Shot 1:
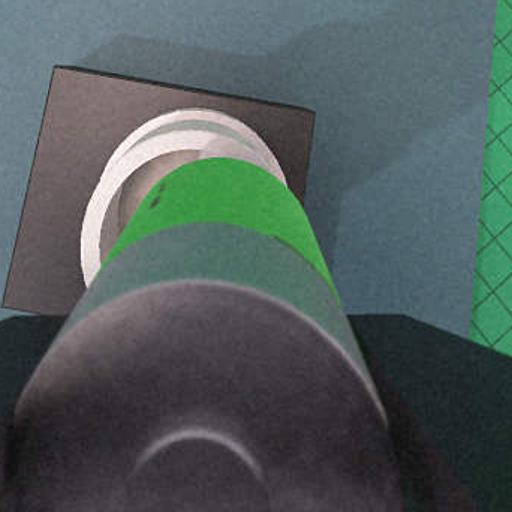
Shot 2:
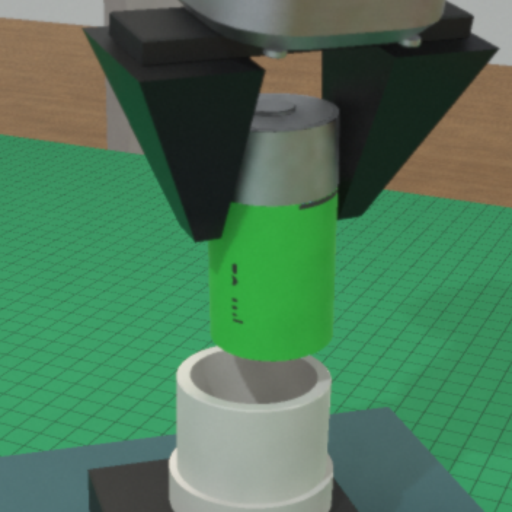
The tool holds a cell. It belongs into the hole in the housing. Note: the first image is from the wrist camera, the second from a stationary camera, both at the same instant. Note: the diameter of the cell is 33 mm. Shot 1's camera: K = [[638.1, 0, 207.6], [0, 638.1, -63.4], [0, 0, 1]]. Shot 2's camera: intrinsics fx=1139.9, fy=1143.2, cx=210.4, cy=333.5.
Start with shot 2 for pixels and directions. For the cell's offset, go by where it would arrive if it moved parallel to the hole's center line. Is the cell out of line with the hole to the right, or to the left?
right
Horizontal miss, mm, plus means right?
4.4 mm
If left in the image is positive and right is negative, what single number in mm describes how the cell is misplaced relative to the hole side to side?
-4.4 mm
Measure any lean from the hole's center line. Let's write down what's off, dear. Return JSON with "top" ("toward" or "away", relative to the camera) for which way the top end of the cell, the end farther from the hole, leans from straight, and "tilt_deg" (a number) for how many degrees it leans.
{"top": "toward", "tilt_deg": 3}
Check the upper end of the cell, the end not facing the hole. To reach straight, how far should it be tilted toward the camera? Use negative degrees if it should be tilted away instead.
-3°
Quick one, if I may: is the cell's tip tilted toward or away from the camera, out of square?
Away
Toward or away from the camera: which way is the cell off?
Away from the camera
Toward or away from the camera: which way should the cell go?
Toward the camera
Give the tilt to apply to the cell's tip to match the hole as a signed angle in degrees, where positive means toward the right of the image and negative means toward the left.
-2°
